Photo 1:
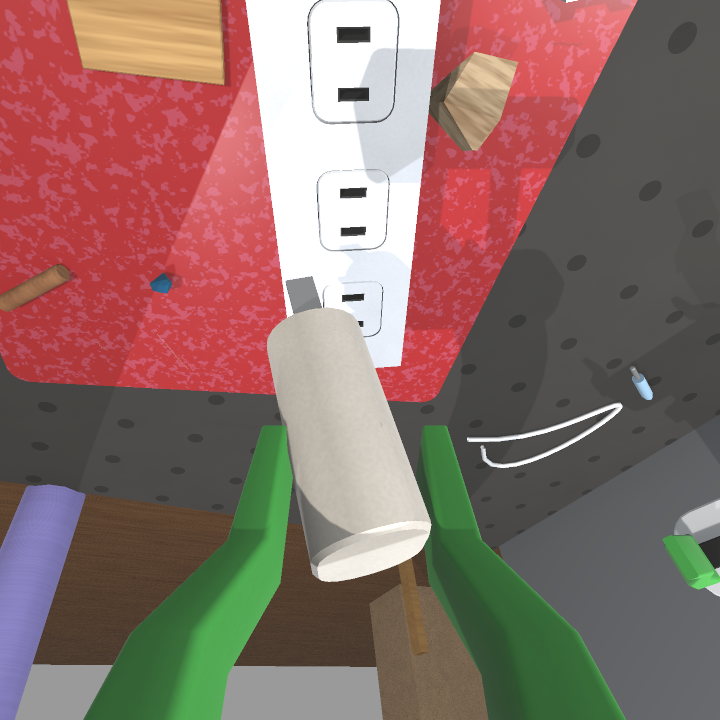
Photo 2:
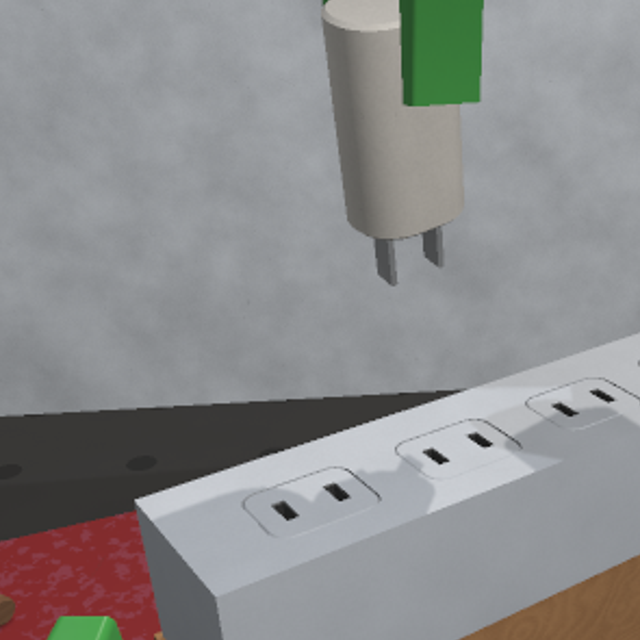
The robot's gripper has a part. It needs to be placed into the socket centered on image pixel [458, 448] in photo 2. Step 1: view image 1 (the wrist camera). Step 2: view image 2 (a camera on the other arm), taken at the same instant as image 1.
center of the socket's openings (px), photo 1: (353, 212)
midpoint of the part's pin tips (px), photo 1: (300, 298)
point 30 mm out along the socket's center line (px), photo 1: (364, 270)
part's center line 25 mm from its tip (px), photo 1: (323, 381)
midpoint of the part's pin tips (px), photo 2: (411, 271)
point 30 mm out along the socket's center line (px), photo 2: (454, 332)
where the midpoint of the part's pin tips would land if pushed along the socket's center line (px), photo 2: (419, 421)
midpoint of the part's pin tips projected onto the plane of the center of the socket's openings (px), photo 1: (297, 216)

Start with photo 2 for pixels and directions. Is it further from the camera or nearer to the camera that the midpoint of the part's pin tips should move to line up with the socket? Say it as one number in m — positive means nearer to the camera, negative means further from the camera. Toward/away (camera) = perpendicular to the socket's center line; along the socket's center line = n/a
0.0142

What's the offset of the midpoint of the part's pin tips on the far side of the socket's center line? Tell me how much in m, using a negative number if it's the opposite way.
0.0142

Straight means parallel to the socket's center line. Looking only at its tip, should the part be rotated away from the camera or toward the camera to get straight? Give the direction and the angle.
Toward the camera, 12°

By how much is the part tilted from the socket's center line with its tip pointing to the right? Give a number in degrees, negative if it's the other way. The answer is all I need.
1

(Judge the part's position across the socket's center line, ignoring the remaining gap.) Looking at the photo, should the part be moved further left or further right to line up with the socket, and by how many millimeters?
Further right, 9.1 mm

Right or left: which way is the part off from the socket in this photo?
It's off to the left.

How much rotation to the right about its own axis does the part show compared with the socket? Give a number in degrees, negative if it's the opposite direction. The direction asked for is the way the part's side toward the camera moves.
0
